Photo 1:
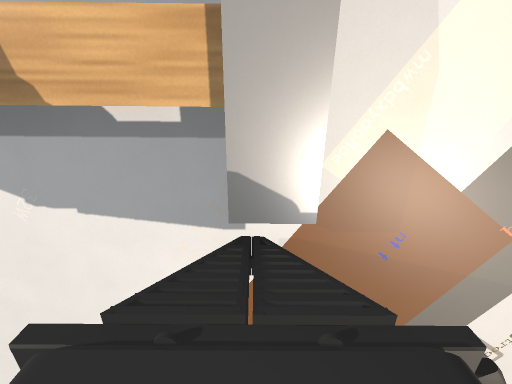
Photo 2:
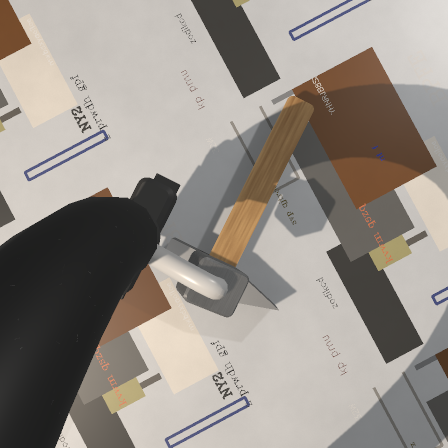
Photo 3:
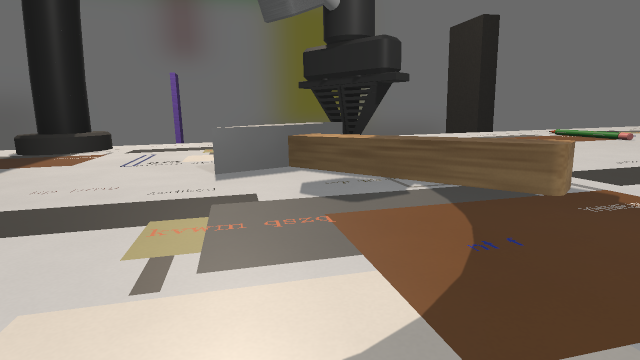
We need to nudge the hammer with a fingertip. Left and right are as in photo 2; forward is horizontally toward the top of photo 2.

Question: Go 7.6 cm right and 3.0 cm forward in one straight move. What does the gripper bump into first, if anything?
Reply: The hammer
